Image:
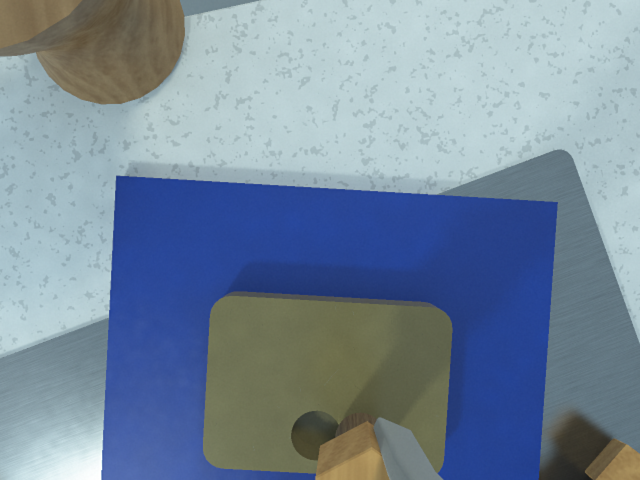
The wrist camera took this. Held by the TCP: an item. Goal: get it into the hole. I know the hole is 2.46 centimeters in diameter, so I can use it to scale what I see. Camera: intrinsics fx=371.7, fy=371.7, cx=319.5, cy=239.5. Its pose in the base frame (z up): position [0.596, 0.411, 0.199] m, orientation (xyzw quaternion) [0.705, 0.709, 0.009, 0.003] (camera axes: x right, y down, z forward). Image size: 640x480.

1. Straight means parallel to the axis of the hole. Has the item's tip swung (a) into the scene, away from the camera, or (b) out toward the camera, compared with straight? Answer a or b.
a
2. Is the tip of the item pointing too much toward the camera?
No
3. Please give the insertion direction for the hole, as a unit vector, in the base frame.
[0.00, 0.00, -1.00]
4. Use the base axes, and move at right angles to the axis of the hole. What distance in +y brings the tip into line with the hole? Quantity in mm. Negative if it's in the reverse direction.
-21
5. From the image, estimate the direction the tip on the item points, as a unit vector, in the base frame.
[0.14, 0.07, -0.99]
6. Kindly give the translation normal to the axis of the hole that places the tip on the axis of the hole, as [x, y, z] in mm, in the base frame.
[1.1, -21.3, 0.0]
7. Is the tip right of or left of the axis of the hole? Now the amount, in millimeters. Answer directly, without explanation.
21 mm right
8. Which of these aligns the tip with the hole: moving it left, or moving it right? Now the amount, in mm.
21 mm left
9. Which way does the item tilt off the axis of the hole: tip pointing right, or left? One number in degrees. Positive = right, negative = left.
3
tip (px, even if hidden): (360, 437)
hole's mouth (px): (316, 435)
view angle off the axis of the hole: 29°
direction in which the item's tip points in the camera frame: [0.06, 0.13, 0.99]
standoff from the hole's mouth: 4 mm
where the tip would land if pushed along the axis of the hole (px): (359, 433)
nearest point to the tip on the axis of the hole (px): (316, 440)
